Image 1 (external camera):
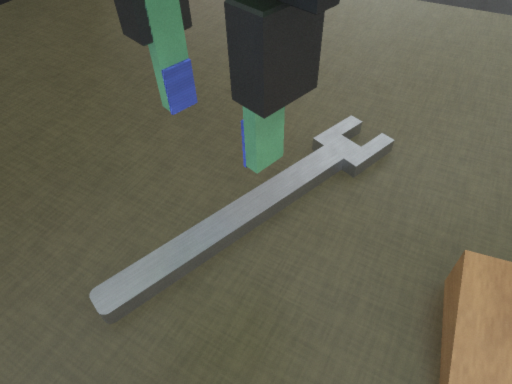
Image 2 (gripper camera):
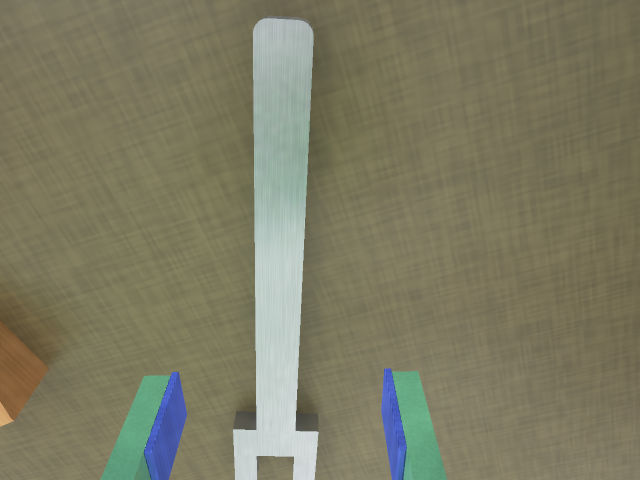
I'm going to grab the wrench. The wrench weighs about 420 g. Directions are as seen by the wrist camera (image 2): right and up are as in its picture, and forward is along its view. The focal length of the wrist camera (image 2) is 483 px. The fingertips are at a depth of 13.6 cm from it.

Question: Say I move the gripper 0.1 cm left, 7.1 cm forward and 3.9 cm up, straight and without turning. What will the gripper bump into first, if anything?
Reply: The table

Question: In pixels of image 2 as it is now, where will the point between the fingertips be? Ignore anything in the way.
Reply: (293, 248)
